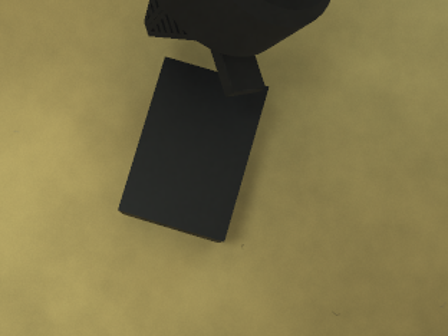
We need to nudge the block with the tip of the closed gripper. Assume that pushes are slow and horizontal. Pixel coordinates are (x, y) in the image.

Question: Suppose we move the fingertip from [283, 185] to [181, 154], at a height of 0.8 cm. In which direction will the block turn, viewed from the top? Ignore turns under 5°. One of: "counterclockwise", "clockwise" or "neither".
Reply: neither
